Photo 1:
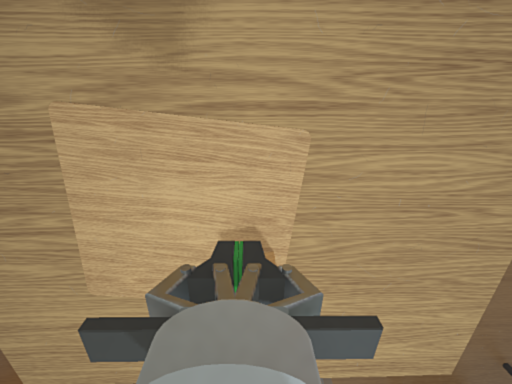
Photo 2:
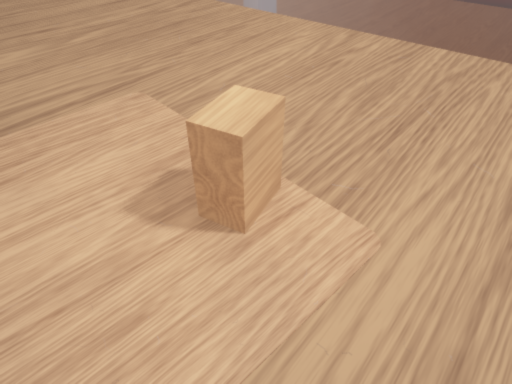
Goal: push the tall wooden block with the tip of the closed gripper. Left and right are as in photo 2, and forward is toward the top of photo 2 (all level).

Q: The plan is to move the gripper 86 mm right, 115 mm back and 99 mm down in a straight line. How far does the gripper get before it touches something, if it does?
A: All the way
